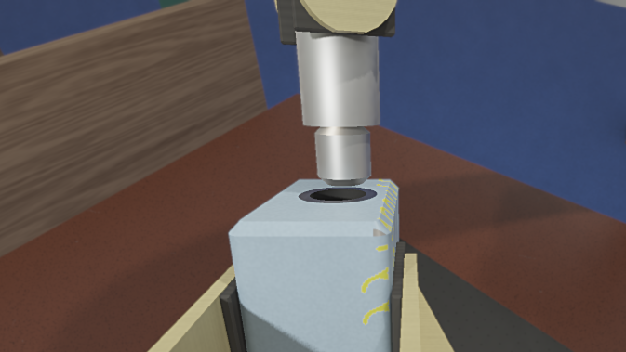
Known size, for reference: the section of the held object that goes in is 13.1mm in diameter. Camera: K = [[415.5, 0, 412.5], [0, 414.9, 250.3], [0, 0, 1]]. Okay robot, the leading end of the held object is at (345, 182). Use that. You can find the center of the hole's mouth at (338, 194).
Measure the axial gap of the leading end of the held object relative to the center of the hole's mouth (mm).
2.2

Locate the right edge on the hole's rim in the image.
(366, 193)

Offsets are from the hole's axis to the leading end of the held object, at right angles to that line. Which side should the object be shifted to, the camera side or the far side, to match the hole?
The camera side, 3.7 mm.

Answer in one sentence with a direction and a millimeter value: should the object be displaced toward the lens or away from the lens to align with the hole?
It should be displaced 3.7 mm toward the lens.

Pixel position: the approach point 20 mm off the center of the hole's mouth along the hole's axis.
(333, 107)

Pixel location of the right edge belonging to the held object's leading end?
(363, 182)

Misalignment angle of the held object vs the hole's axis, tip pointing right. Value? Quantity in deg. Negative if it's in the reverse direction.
0

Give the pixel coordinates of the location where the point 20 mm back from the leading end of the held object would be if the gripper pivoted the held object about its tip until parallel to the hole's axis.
(340, 97)

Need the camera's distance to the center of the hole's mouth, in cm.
10.3 cm

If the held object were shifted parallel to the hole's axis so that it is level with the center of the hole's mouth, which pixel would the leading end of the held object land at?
(345, 191)

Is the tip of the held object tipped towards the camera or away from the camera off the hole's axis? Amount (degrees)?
1° away

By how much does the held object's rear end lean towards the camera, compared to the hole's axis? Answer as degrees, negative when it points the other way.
1

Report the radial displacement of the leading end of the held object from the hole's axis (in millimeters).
4.1
